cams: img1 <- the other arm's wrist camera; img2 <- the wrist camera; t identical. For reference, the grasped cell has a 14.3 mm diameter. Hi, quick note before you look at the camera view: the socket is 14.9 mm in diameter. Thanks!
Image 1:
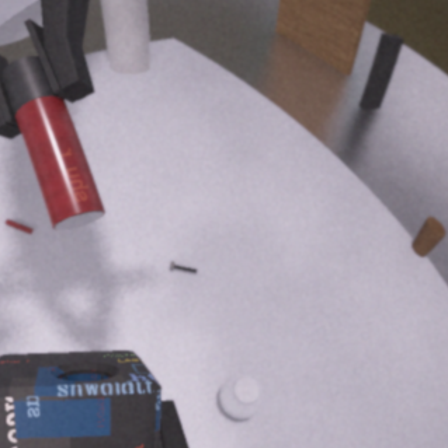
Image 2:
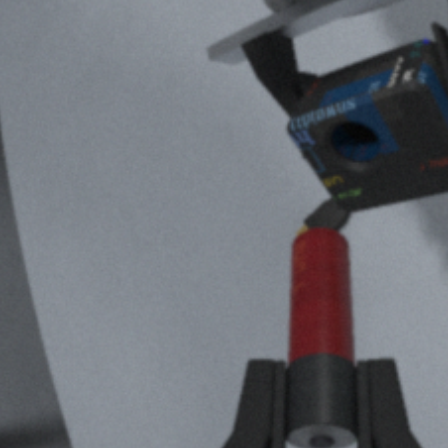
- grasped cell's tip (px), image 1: (79,221)
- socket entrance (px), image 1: (85,371)
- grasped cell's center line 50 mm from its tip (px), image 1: (25,70)
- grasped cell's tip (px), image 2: (320,247)
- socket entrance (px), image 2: (354,146)
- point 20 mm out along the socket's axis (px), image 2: (336,190)
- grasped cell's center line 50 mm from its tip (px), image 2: (321,439)
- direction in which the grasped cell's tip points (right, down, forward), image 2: [0.04, -0.80, 0.60]
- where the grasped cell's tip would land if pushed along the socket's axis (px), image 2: (357,151)
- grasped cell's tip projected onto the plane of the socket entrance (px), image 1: (84,369)
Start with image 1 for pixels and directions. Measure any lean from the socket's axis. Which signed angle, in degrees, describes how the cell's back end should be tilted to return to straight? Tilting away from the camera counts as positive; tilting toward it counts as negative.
-8.0°
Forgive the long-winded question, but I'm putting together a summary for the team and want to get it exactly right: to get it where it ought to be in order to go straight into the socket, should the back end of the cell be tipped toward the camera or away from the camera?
Toward
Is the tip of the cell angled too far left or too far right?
Too far right
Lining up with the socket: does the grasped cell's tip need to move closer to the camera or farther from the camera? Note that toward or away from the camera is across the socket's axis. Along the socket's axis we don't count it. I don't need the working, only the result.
closer
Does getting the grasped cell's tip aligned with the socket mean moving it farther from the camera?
no
